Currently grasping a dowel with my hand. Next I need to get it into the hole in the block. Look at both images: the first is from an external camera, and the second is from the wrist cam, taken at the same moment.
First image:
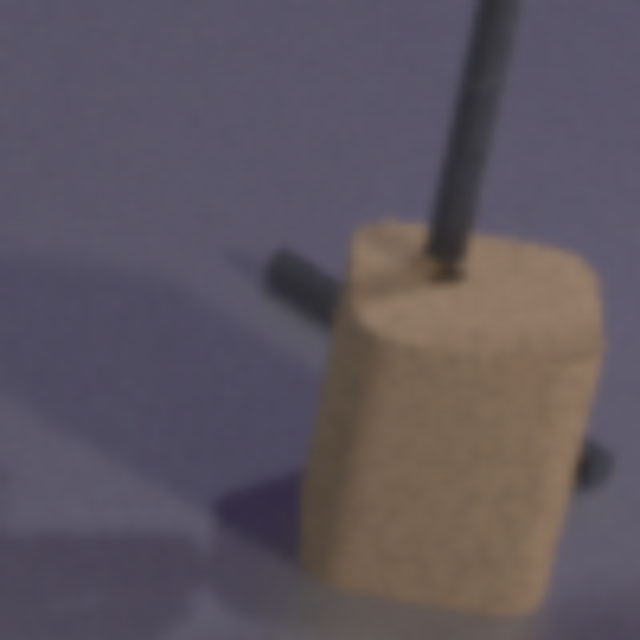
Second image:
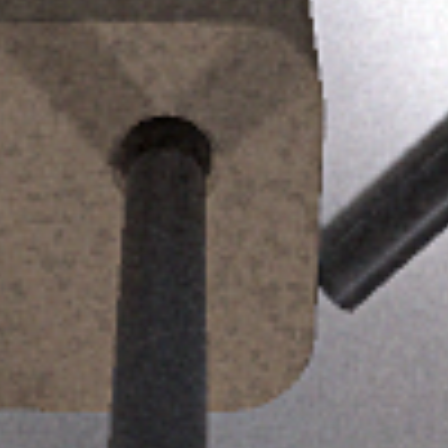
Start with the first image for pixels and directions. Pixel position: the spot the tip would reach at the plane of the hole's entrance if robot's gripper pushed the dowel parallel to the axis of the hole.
(441, 270)

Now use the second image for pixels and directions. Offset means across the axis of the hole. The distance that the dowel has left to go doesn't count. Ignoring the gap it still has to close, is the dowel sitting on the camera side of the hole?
No

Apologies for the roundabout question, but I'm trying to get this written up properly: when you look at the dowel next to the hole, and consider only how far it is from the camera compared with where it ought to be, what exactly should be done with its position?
Move it closer to the camera

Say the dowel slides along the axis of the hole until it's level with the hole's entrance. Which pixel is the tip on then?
(165, 169)

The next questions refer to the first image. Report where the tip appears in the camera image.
(444, 253)

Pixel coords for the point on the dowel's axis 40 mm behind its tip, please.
(494, 26)

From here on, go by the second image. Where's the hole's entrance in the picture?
(165, 162)

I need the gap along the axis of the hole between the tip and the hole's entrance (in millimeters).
3.1 mm

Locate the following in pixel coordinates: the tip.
(165, 185)

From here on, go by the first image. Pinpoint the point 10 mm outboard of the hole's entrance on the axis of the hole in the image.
(448, 214)

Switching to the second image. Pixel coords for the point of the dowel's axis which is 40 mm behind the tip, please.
(158, 436)

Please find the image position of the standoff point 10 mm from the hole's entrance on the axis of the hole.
(164, 213)

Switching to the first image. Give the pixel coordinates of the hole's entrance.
(436, 269)

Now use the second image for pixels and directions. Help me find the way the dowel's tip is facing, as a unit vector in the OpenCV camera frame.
[0.01, -0.44, 0.90]
